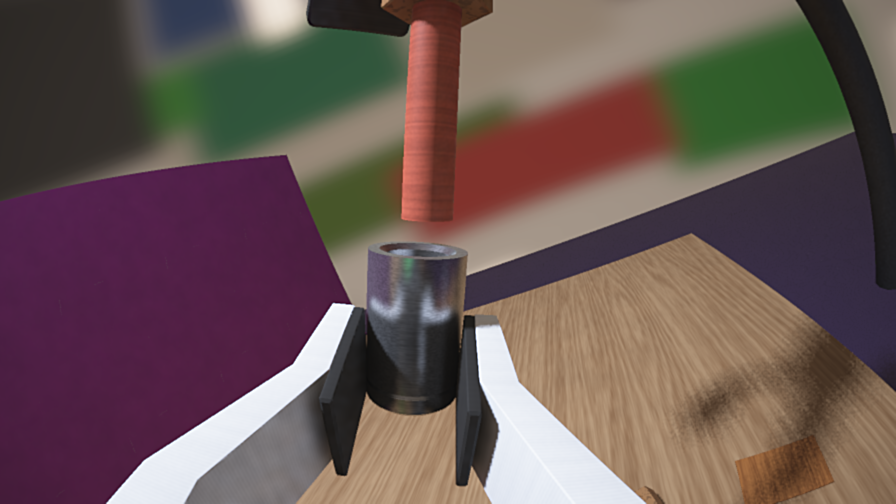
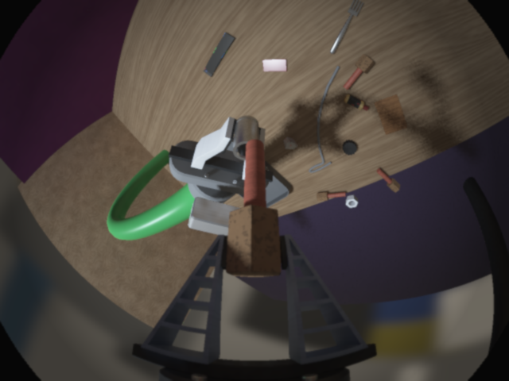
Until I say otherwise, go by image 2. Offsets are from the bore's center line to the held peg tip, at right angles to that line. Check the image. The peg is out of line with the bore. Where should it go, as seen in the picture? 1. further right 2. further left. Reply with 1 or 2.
2
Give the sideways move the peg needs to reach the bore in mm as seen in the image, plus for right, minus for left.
-6 mm
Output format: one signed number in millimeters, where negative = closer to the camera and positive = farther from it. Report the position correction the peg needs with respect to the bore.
11
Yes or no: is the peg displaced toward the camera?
Yes
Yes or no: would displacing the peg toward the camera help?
No
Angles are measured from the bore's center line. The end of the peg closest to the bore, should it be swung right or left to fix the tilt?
It should be swung left.
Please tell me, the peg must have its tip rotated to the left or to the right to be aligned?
To the left.
